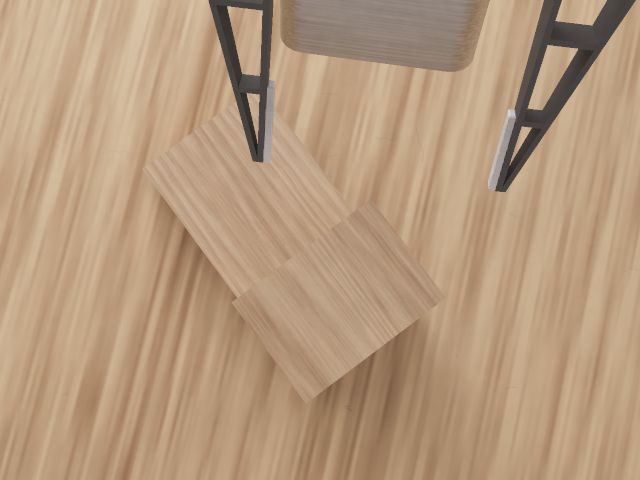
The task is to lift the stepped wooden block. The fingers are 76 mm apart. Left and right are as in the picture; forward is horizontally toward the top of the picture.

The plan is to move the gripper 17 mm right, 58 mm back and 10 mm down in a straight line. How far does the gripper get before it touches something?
About 36 mm
